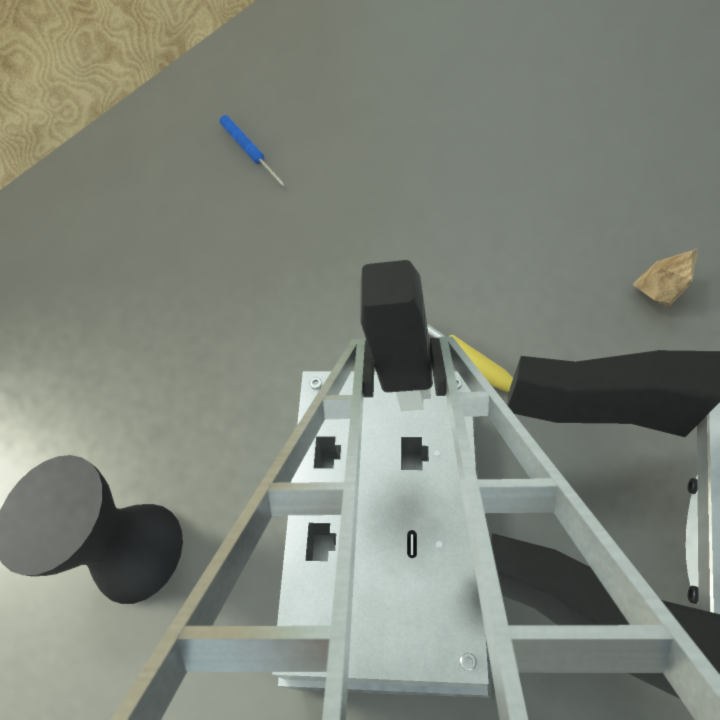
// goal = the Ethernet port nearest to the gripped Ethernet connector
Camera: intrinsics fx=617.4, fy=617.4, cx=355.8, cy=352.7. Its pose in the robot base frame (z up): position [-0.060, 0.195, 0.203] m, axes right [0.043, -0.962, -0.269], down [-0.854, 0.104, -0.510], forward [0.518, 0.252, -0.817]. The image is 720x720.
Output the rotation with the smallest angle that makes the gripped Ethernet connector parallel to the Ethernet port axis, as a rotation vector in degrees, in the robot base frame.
[6, 2, 0]
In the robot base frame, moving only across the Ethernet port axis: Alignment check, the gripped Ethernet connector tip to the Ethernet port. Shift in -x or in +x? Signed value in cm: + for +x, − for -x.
-0.2
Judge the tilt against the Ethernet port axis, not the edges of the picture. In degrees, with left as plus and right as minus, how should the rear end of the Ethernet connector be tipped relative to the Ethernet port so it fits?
-6°
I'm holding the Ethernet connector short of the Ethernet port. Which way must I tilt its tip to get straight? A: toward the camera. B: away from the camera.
A
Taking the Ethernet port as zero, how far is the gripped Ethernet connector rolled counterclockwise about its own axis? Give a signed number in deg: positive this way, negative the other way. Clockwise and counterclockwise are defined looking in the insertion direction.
+2
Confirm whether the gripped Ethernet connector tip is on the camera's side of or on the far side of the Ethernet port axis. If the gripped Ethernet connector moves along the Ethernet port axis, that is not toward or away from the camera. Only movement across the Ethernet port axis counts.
far side
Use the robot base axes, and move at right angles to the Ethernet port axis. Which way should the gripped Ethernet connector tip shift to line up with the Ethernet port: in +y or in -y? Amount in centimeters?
0.0 cm
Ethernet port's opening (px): (411, 453)
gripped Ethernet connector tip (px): (411, 392)
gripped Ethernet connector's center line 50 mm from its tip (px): (390, 295)
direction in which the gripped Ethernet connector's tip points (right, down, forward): [0.17, 0.49, 0.86]
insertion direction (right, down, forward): [0.08, 0.52, 0.85]
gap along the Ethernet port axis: 4.2 cm
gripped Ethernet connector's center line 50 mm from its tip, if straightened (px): (412, 288)
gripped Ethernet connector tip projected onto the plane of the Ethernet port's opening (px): (411, 448)
